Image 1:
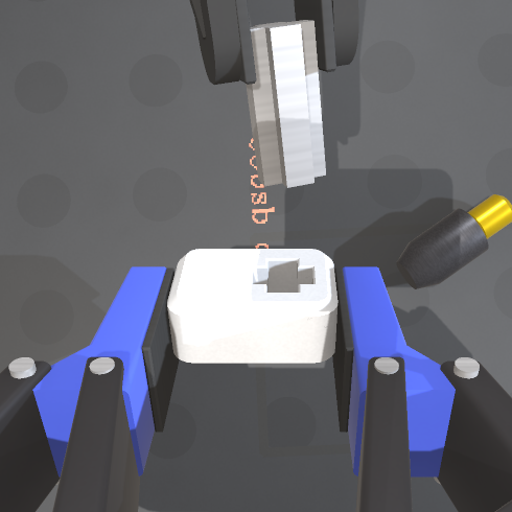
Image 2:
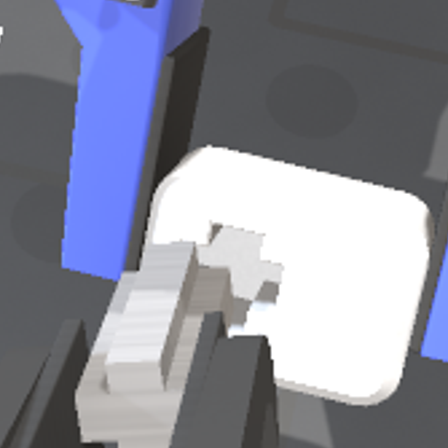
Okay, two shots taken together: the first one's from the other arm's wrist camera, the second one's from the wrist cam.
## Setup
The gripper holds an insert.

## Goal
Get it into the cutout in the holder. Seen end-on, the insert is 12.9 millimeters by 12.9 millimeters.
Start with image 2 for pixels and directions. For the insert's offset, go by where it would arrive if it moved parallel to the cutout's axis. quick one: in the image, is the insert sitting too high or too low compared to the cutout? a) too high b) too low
a

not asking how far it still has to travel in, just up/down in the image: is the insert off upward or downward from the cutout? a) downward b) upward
b
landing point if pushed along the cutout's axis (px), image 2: (223, 225)
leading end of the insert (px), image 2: (178, 290)

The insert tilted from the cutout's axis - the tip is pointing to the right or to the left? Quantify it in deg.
left, 4 degrees

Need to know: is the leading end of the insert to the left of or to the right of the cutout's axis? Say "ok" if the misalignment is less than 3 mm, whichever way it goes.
ok

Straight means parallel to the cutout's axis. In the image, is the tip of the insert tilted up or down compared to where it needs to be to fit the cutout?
up
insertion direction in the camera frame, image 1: [0.00, 0.81, 0.59]
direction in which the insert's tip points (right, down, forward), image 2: [0.01, -0.40, 0.92]

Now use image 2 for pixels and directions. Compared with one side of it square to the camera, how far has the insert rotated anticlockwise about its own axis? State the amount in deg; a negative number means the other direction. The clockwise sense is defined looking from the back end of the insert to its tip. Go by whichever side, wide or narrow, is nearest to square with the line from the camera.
22
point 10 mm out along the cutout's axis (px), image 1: (282, 237)
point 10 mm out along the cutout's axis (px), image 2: (213, 302)
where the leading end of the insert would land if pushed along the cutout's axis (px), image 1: (291, 291)
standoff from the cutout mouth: 28.0 mm

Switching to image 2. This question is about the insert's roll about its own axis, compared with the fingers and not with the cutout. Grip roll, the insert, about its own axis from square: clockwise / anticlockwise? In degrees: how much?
0 degrees
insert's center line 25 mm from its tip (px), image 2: (145, 398)
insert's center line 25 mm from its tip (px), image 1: (278, 45)
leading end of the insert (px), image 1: (292, 177)

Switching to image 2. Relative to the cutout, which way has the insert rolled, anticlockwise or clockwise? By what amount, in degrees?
anticlockwise, 16 degrees

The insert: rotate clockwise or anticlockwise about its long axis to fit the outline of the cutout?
clockwise
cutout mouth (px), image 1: (282, 274)
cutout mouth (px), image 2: (228, 279)

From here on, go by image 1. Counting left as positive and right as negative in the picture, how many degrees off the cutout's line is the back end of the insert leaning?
6°

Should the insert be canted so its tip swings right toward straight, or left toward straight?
Left

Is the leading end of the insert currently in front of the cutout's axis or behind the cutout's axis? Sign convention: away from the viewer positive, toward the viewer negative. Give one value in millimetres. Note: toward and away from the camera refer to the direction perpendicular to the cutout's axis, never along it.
-7.5

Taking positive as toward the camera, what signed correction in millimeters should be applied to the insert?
-7.5 mm
